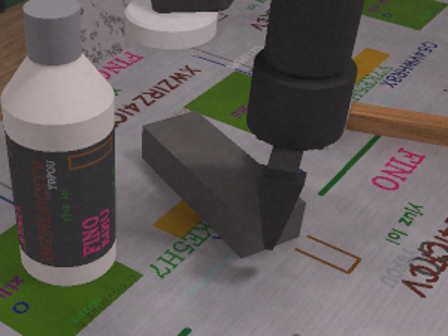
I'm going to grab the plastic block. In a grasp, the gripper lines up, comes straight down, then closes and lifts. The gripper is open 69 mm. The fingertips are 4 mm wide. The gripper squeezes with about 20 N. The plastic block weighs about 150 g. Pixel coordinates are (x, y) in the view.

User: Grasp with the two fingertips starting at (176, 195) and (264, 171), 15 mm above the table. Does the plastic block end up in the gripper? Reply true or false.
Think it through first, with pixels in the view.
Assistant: Way in: clear.
The fingers overlap it by 13 mm from their tips.
Width at the pads: 45 mm
Once gripped, the pads press on it head-on.
Weight: about 150 g
Center of mass: (216, 178), 8 mm horizontally from the middle of where it's gripped
The pads can hold that.
Answer: true
